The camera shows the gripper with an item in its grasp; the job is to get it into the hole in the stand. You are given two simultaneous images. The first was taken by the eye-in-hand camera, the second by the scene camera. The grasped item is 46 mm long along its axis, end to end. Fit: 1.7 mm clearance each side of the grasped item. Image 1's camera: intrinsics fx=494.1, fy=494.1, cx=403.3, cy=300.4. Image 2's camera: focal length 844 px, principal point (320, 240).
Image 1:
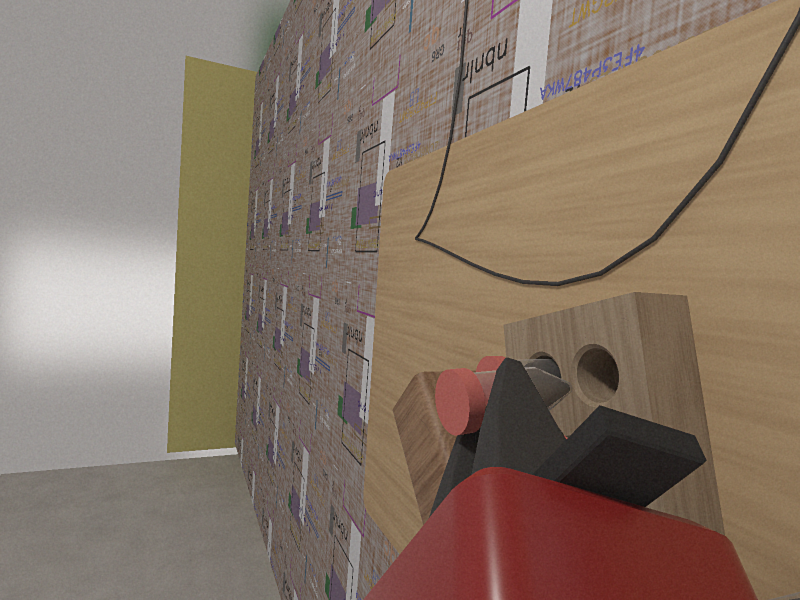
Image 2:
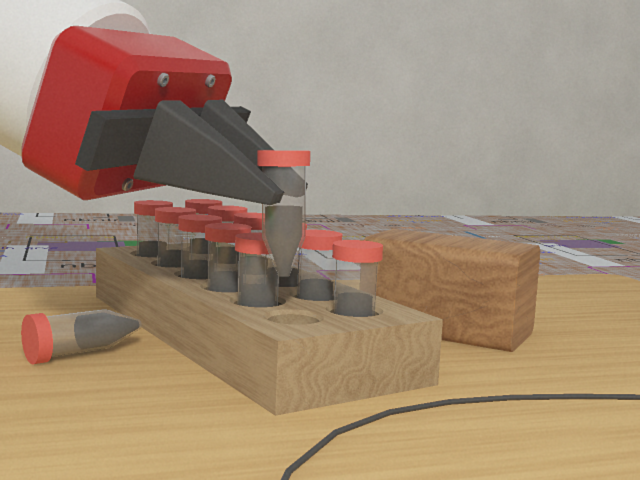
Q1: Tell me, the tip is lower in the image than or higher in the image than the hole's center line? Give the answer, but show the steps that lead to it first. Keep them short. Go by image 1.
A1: Tip at (568, 387), hole at (593, 375)
Gap along the axis ≈ 14.8 mm
Pushed straight in, it lands at (600, 386)
Its miss has a component of 11.4 px toward the bottom of the picture
Scale that way ≈ 2.9 px/mm
Offset = 11.4 / 2.9 = 3.9 mm
=> lower

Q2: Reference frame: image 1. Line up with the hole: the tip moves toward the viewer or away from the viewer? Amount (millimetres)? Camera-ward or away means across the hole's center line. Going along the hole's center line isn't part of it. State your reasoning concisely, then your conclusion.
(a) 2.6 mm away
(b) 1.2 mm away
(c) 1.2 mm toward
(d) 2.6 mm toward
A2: Image 1: tip at (568, 387), hole at (593, 375)
Image 2: tip at (283, 275), hole at (293, 316)
Let g be the gap along the axis, d the offset away from image 1's camera, and s the offset downward in image 1
s ≈ 3.9 mm
In image 1 it looks 8.4 mm out along the axis: 0.7 g + 0.72 d - 0.01 s = 8.4
In image 2 it looks 14.8 mm out along the axis: 0.97 g + 0.13 d + 0.21 s = 14.8
Solving: g = 14.8 mm, d = -2.6 mm
=> a

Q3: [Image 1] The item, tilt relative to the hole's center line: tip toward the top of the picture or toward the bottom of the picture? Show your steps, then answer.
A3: Tip at (568, 387)
30 mm back along its center line: (494, 396)
If it were straight, that would be at (493, 390)
The difference has a component of 5.9 px toward the bottom of the picture
At about 3.3 px/mm, that's 5.9 / 3.3 = 1.8 mm
Its rear end leans asin(1.8 / 30) = 3° that way, so its tip points toward the top of the picture
=> up
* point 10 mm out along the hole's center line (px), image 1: (572, 375)
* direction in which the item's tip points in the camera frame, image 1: [0.90, -0.02, 0.44]
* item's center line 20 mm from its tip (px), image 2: (283, 221)
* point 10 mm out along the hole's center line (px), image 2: (294, 290)
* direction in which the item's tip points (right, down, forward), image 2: [0.00, 0.99, 0.11]
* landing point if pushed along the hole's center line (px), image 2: (282, 314)

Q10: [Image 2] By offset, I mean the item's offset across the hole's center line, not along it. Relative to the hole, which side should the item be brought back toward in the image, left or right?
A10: Right

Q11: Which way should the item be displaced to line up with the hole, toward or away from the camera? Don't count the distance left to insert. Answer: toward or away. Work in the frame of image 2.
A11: toward

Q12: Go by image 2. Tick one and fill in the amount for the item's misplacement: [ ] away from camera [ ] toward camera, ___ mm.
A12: Away from camera, 2.1 mm
